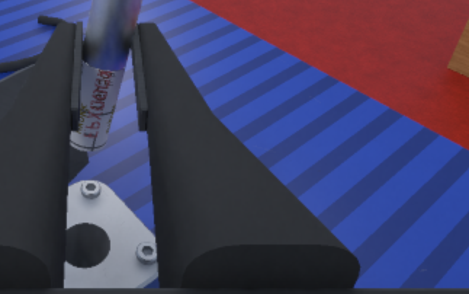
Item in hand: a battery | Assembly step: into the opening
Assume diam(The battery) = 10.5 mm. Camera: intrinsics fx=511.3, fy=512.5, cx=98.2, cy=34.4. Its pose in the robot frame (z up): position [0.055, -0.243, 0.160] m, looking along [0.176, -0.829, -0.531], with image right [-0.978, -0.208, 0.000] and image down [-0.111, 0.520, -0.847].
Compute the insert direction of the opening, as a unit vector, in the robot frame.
[0.00, 0.00, -1.00]
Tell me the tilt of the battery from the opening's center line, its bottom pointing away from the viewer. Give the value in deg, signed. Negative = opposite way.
-5
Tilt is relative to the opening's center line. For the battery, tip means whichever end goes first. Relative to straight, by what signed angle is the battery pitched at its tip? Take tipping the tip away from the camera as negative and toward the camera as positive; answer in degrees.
+5°
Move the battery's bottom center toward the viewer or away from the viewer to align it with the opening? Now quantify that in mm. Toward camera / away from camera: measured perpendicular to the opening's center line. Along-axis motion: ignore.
Toward, 13.7 mm
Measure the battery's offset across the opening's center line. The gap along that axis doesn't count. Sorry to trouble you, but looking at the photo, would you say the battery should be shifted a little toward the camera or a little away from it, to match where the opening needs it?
toward
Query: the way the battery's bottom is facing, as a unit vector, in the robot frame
[0.17, 0.13, -0.98]
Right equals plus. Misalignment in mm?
0.7 mm
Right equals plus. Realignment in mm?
-0.7 mm
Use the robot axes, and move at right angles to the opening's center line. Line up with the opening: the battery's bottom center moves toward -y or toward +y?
+y
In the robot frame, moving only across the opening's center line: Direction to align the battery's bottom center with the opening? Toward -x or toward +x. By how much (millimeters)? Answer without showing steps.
-x, 2.7 mm
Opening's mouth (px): (84, 244)
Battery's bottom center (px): (85, 138)
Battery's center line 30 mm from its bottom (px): (110, 30)
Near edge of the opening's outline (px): (85, 268)
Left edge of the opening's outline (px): (59, 245)
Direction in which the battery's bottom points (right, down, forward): [-0.19, 0.88, 0.44]
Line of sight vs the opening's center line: 36 degrees
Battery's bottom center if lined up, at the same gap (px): (83, 181)
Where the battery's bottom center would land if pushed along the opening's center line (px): (86, 199)
